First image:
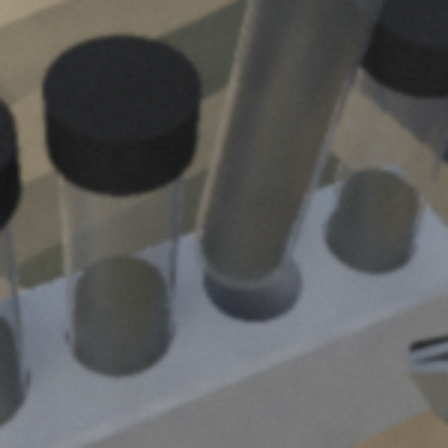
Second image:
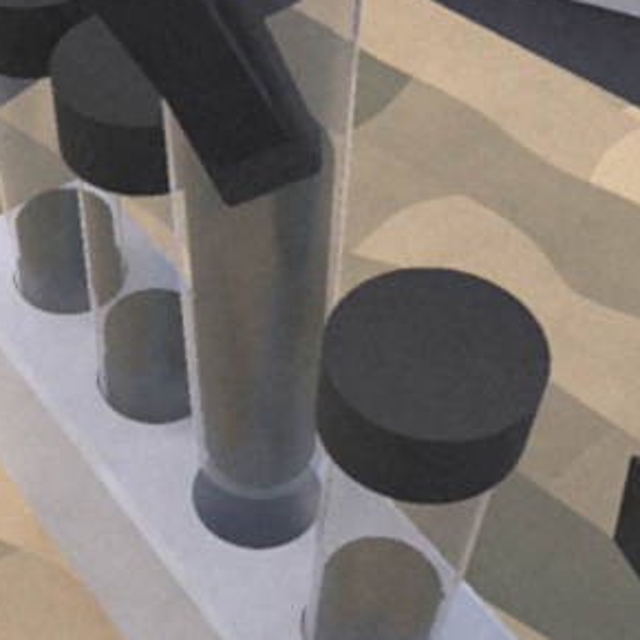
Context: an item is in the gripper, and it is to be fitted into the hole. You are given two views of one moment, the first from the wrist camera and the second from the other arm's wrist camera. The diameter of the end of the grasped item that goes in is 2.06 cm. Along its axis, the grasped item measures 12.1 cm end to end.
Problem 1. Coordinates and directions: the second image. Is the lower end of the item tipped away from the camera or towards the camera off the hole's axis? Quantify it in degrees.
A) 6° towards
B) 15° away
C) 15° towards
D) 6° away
D
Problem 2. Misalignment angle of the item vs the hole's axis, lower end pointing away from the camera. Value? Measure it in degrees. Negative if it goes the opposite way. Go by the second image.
6
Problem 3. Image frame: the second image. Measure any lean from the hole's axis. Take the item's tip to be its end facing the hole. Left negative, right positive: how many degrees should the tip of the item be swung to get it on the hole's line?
-2°
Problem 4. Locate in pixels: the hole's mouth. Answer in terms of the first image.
(253, 280)
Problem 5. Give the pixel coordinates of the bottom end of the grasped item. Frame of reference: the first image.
(241, 250)
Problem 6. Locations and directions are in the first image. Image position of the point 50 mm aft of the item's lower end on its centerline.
(290, 84)
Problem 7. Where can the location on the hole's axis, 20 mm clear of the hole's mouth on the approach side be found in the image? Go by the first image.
(262, 219)
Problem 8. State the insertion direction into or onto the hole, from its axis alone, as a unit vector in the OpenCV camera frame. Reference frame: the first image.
[-0.13, 0.73, 0.67]
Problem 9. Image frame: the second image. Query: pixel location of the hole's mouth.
(257, 493)
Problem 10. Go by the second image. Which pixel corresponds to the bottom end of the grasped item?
(260, 444)
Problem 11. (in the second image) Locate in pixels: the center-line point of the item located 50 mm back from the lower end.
(258, 248)
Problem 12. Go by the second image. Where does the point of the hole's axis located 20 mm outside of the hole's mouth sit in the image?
(261, 421)
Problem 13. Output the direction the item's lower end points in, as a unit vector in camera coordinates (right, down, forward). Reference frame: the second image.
[0.09, 0.49, 0.87]
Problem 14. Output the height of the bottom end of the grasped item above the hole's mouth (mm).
9.1 mm
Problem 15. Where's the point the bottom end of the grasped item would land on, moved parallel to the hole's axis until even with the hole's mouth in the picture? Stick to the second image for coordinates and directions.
(258, 476)
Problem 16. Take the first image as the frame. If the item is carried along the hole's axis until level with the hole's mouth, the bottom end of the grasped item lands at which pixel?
(237, 276)
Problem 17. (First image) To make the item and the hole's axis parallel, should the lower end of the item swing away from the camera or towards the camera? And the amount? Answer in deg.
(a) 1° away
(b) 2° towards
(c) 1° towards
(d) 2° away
b
